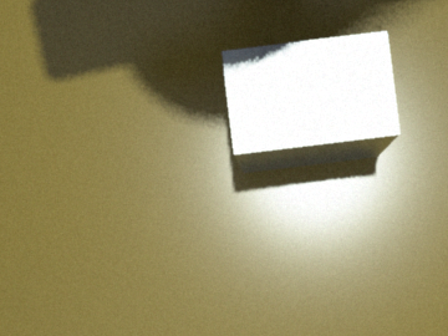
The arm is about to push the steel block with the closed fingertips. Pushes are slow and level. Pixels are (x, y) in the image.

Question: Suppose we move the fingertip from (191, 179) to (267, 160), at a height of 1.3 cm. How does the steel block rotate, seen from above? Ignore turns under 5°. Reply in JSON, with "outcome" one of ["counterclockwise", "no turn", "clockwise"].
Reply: {"outcome": "counterclockwise"}
